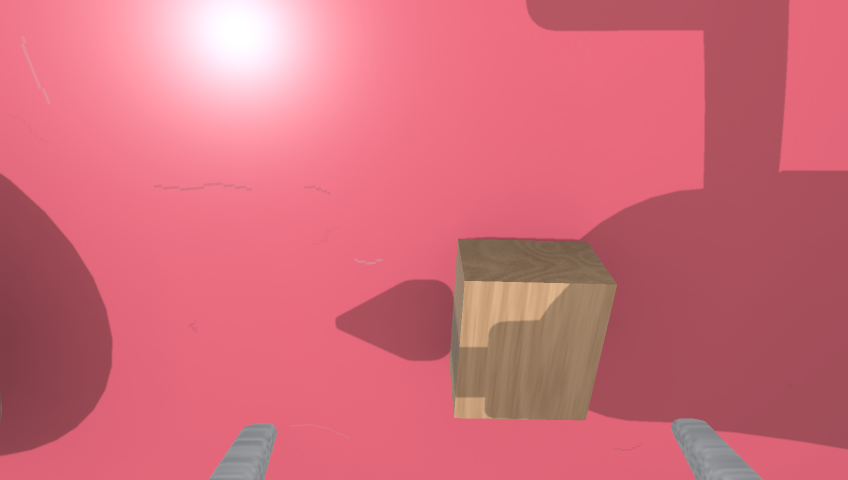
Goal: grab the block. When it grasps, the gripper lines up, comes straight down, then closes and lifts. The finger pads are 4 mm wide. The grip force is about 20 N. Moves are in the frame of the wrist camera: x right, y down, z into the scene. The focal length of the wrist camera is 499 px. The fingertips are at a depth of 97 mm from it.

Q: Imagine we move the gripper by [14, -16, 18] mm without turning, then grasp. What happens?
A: It's held firmly, and lifts cleanly.

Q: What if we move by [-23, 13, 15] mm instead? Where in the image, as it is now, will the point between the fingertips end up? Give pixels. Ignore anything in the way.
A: [363, 458]

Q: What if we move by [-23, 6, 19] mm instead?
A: [369, 424]

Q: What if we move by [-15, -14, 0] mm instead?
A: [397, 356]

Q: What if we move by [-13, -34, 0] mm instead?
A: [409, 250]
